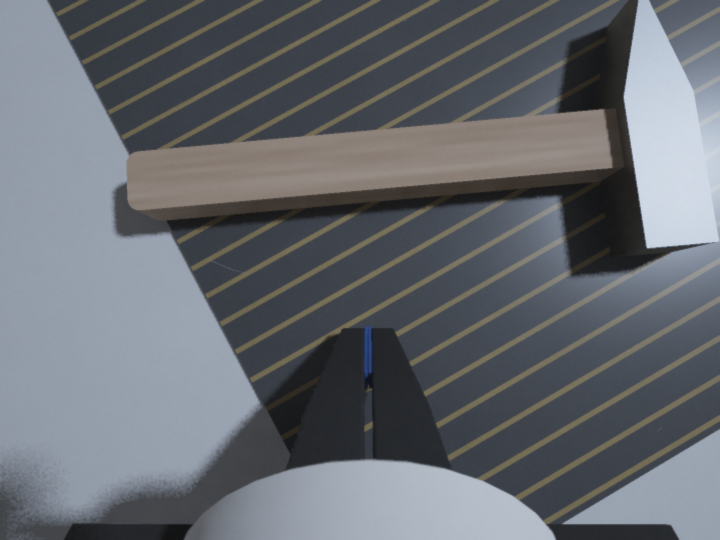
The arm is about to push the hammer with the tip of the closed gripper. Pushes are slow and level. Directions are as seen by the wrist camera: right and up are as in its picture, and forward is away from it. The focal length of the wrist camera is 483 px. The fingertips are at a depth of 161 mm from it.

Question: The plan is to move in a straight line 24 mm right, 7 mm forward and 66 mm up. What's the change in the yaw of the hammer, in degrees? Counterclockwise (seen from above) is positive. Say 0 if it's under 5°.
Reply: -17

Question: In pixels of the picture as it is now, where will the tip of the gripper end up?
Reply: [435, 142]

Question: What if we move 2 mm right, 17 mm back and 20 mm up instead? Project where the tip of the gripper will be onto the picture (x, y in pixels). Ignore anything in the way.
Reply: [375, 276]
